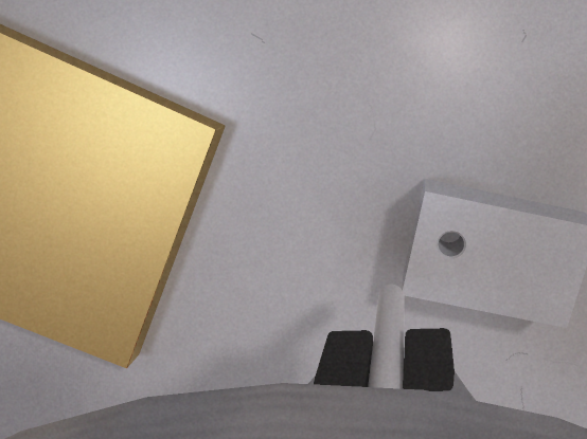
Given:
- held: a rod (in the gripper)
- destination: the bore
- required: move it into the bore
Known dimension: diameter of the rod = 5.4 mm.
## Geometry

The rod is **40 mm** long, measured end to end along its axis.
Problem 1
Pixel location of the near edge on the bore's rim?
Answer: (451, 232)
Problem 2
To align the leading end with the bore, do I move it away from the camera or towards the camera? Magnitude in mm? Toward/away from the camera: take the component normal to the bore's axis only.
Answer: towards, 6.8 mm
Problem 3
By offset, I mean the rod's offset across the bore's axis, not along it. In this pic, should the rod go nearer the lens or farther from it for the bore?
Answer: Nearer
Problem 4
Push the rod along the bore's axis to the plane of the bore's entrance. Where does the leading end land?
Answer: (393, 273)
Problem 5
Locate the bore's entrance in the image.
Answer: (451, 244)
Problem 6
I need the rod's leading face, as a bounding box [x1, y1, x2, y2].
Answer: [378, 284, 404, 307]
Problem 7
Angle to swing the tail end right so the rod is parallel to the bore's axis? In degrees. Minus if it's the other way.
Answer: -1.4
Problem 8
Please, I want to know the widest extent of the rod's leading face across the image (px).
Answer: 26 px
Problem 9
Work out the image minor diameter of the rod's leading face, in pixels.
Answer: 24 px
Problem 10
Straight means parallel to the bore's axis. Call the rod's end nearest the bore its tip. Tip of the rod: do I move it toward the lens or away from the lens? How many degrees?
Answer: Toward the lens, 2.4°
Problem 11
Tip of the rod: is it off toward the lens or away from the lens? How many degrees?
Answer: Away from the lens, 2.4°
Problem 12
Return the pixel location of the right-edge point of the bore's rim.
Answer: (464, 244)
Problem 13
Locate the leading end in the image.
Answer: (391, 296)
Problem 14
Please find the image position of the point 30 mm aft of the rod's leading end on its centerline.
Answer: (386, 369)
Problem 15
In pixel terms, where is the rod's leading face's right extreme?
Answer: (404, 295)
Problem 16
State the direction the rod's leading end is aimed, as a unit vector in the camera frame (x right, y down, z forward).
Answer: [-0.02, -0.24, 0.97]
